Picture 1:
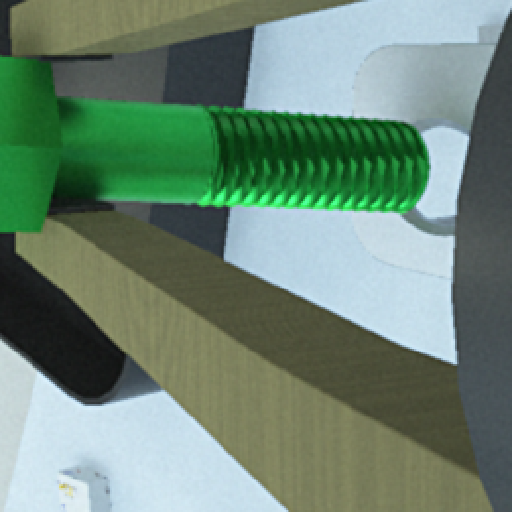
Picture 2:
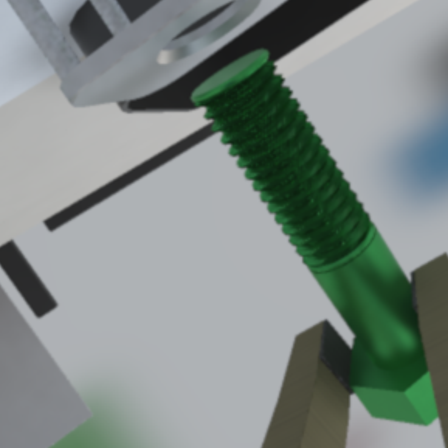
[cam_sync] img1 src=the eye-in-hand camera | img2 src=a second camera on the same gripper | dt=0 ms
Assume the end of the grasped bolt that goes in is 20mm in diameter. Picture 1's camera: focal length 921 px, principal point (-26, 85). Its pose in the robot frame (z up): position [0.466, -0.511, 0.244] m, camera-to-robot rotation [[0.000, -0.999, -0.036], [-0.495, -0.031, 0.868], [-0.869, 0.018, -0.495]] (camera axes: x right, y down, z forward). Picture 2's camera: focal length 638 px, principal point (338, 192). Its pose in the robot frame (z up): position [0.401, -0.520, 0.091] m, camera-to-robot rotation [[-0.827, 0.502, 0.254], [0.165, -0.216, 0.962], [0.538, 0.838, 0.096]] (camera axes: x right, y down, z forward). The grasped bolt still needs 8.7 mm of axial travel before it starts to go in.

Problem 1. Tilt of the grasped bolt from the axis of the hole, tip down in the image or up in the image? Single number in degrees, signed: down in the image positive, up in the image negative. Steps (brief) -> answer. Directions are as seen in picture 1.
Tip at (399, 166)
50 mm back along its center line: (184, 154)
If it were straight, that would be at (226, 183)
The difference has a component of 34.9 px up in the image
At about 5.26 px/mm, that's 34.9 / 5.26 = 6.6 mm
Its back end leans asin(6.6 / 50) = 8° that way, so its tip points down in the image
Final answer: 8
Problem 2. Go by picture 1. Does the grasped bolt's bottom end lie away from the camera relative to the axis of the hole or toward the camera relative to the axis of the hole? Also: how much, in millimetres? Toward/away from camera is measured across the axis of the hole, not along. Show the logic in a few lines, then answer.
Picture 1: tip at (399, 166), hole at (436, 177)
Picture 2: tip at (227, 72), hole at (210, 29)
Let g be the gap along the axis, d the offset away from picture 1's camera, and s the offset downward in picture 1
s ≈ -3.0 mm
In picture 1 it looks 6.5 mm out along the axis: 0.56 g + 0.83 d + 0.01 s = 6.5
In picture 2 it looks 9.2 mm out along the axis: 0.98 g + 0.19 d - 0.1 s = 9.2
Solving: g = 8.7 mm, d = 2.0 mm
Final answer: away, 2.0 mm
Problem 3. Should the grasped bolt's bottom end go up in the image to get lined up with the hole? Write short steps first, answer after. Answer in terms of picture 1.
Tip at (399, 166), hole at (436, 177)
Gap along the axis ≈ 8.7 mm
Pushed straight in, it lands at (425, 164)
Its miss has a component of 14.1 px up in the image
Scale that way ≈ 4.71 px/mm
Offset = 14.1 / 4.71 = 3.0 mm
Final answer: no
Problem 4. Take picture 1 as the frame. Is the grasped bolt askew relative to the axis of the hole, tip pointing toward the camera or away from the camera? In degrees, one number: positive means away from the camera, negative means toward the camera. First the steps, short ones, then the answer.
If it were straight, the grasped bolt would be seen about 36° from end-on
It's seen about 51° from end-on
Its back end leans 51 - 36 = 15° away from the camera, so its tip points toward the camera
Final answer: -15
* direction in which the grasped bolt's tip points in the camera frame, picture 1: [0.97, 0.07, 0.24]
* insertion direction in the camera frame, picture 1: [0.87, -0.02, 0.49]
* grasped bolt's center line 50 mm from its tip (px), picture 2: (343, 249)
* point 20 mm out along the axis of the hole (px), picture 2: (263, 112)
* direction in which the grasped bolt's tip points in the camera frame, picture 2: [-0.49, -0.79, -0.37]
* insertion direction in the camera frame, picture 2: [-0.54, -0.84, -0.10]
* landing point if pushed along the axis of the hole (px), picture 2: (205, 37)
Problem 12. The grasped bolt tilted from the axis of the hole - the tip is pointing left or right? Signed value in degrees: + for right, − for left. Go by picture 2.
0
